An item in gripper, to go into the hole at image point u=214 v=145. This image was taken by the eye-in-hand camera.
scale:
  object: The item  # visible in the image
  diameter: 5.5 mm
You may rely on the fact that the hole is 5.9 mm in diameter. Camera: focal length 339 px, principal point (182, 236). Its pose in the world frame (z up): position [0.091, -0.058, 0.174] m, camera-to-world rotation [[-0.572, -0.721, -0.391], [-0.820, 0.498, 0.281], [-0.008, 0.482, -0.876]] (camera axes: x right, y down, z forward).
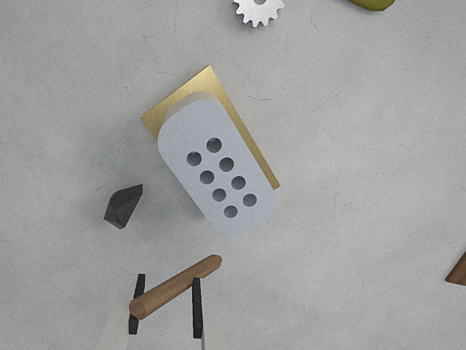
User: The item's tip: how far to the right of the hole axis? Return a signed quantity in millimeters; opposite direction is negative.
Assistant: -6.9
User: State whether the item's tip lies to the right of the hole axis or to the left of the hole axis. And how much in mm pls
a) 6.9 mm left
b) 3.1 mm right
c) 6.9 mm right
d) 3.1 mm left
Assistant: a
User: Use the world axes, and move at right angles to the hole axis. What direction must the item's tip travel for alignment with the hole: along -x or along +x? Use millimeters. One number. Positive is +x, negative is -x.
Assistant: 30.0
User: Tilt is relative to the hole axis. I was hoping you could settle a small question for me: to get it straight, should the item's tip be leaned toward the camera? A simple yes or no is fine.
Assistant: Yes
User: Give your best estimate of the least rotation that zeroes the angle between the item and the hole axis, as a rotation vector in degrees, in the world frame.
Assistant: [18, -28, 0]
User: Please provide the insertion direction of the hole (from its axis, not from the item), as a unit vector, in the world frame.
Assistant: [0.00, 0.00, -1.00]
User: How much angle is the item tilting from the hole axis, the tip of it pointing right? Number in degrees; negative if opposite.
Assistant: 26.4
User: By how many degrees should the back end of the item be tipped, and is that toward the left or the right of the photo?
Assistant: 26.4°, toward the right.
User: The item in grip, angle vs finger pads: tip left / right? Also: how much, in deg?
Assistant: 31.5° right
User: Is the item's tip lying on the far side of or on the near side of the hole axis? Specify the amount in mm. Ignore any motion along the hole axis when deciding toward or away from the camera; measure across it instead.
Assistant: 35.1 mm to the far side
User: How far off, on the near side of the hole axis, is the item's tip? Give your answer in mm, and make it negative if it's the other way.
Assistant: -35.1
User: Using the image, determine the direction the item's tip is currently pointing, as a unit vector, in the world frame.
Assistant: [-0.47, -0.29, -0.83]
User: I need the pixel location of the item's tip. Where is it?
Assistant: (218, 259)
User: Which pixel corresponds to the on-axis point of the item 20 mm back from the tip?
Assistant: (191, 276)
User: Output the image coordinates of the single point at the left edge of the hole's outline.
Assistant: (206, 147)
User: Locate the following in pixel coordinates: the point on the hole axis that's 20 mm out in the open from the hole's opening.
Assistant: (218, 160)
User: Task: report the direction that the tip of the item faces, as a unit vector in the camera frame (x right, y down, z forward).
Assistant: [0.51, -0.21, 0.83]
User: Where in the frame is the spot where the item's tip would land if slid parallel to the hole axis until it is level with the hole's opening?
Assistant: (213, 228)
